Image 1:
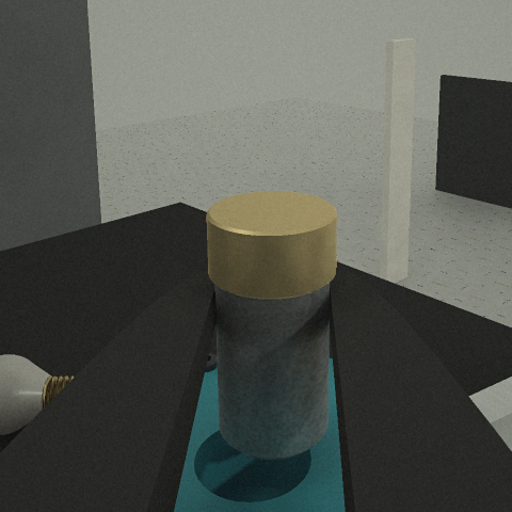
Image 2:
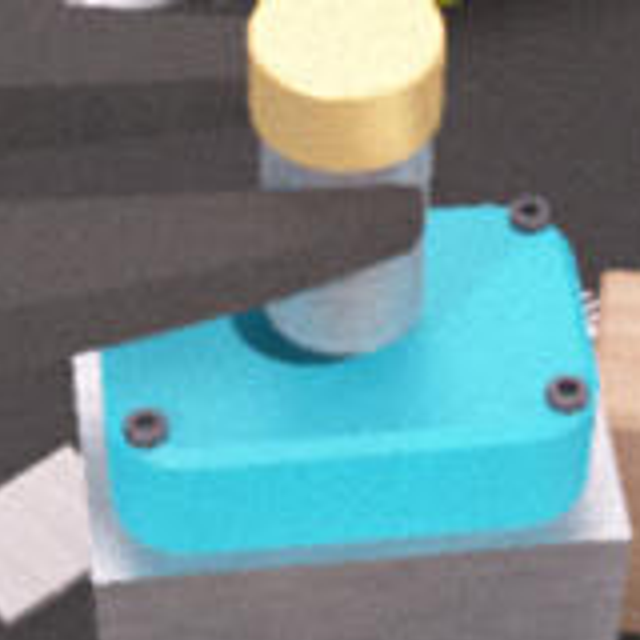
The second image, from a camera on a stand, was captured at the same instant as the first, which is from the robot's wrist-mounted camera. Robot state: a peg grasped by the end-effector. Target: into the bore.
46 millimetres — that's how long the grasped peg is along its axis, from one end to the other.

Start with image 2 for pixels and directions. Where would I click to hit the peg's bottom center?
x=344, y=307

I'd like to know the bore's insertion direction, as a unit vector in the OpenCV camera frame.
[0.01, 0.55, 0.84]

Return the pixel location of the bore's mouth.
x=310, y=307

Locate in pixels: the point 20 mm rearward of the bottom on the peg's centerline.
x=345, y=195

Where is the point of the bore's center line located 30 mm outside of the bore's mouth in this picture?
x=309, y=137

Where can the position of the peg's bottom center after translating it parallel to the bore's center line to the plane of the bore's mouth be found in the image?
x=343, y=325

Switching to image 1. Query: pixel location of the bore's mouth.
x=252, y=458

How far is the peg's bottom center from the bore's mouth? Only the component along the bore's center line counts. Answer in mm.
3.3 mm

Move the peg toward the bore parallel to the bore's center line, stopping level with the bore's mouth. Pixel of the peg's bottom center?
x=274, y=443

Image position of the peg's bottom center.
x=273, y=429

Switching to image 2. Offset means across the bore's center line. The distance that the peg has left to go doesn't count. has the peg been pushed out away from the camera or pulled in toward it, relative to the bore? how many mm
pulled in toward the camera, 3.5 mm

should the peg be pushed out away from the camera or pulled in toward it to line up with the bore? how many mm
pushed out away from the camera, 3.5 mm

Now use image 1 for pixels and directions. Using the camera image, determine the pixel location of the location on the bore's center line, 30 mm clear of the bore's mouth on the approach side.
x=250, y=317

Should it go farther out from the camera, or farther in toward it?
Farther in toward the camera, 4.0 mm.

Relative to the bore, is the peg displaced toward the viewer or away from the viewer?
Away from the viewer
